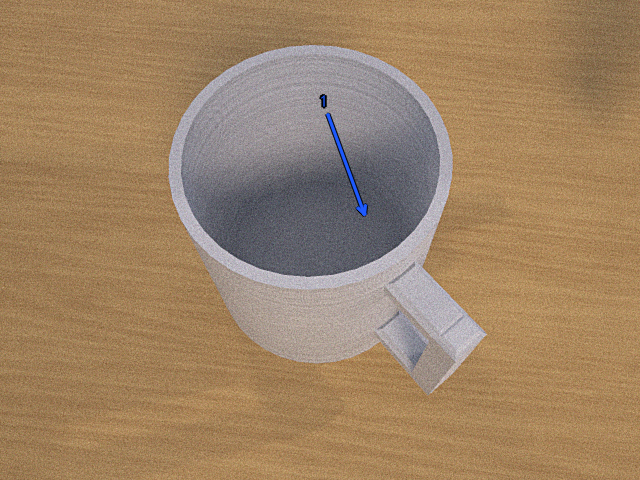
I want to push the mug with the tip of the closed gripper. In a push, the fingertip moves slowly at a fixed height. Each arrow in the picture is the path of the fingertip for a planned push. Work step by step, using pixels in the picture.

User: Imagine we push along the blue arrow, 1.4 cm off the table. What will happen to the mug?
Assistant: Center of mass: [325, 240]
Path: [327, 114] to [364, 214]
Looking along the push, its line passes 2.1 cm left of the center of mass.
Pushing on the left turns it clockwise.
Answer: It slides, and turns clockwise by about 15° (seen from above).
